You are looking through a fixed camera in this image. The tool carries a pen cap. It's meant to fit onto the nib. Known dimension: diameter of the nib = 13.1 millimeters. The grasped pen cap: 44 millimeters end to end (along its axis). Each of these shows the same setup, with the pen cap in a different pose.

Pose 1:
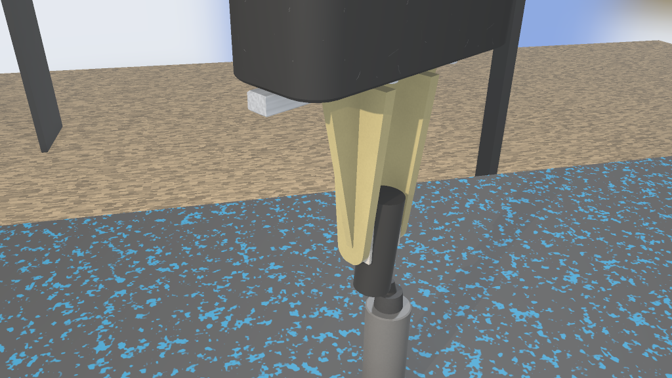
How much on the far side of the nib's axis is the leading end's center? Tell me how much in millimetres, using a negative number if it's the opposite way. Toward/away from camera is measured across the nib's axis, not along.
-5

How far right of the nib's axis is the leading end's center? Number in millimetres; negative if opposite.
-8

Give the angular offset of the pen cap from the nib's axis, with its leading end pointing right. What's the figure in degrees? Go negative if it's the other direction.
-4

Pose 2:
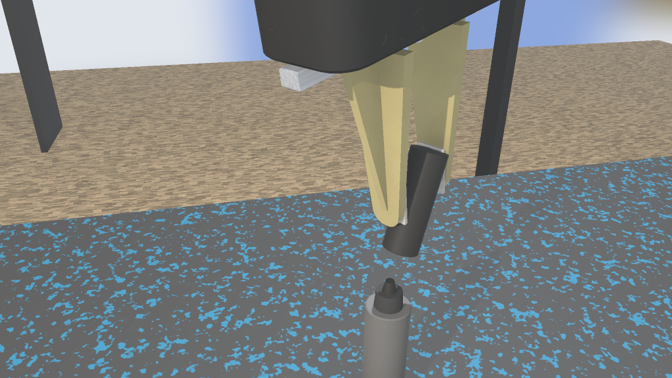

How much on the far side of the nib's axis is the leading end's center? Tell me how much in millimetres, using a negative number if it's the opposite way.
3

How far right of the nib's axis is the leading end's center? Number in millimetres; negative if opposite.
3

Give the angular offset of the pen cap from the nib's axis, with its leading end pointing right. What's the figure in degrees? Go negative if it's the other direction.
-12

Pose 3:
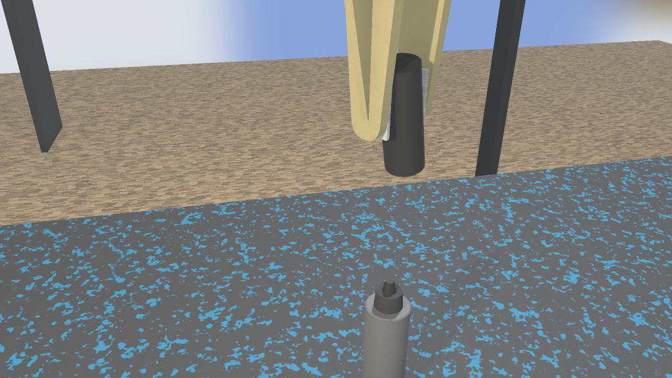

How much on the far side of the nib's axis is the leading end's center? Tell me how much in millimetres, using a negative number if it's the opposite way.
6

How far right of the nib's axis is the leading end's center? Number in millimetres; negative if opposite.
3

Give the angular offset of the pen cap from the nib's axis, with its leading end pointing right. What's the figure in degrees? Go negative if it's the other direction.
6

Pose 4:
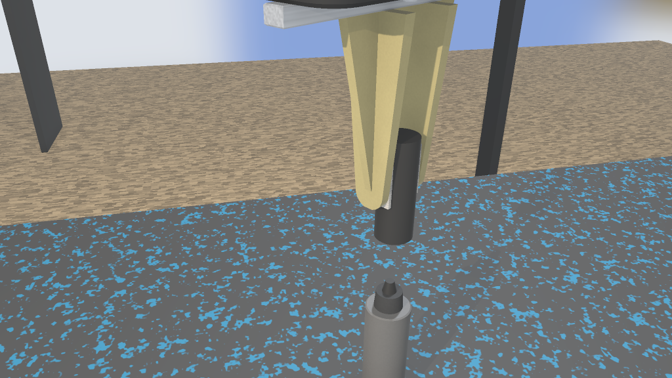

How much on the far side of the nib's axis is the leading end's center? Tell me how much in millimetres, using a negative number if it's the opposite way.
0

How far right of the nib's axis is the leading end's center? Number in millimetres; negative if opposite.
0

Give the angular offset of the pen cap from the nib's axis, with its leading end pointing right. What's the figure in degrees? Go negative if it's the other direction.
0

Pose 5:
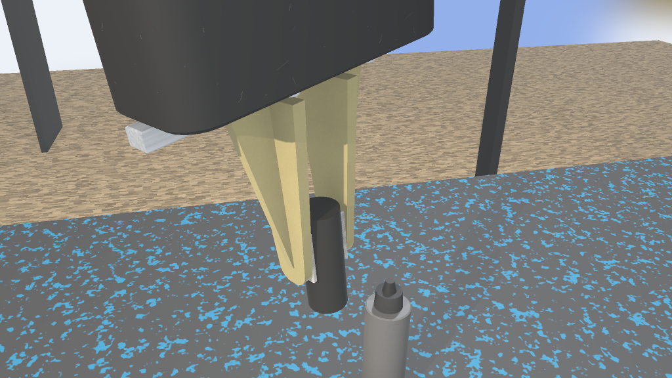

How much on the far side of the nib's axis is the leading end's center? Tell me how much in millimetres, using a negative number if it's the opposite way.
-19

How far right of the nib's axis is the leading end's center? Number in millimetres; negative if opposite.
-26

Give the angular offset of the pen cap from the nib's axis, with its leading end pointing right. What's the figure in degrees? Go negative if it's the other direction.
5

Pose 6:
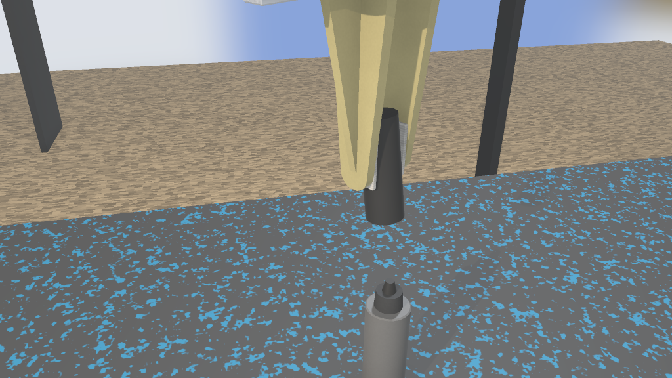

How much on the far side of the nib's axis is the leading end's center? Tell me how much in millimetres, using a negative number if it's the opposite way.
3

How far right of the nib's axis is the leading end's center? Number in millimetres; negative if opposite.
-4

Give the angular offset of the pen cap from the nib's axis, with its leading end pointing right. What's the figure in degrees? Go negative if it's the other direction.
7

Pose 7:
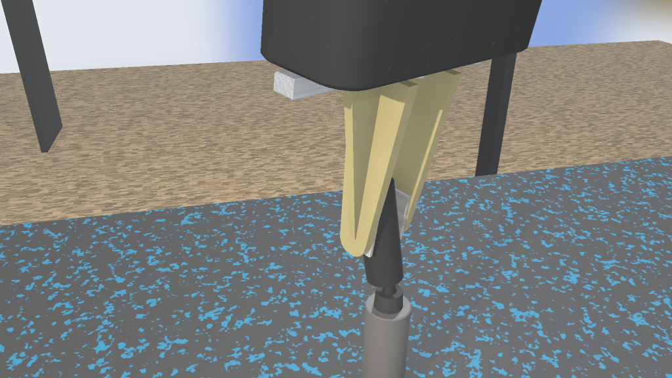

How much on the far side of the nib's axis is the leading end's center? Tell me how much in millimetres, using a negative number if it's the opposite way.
-3

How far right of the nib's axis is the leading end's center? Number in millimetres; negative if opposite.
-2

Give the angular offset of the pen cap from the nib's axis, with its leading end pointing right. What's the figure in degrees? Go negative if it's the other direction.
9

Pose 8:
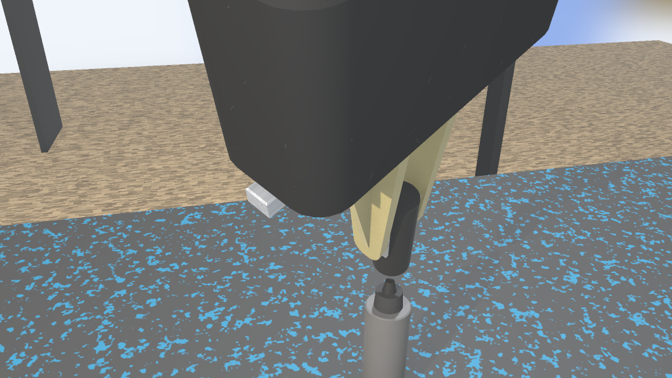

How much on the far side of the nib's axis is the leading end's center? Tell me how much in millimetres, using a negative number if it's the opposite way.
2

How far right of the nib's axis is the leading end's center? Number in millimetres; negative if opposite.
0

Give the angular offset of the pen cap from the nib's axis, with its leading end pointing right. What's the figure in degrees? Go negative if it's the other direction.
-1
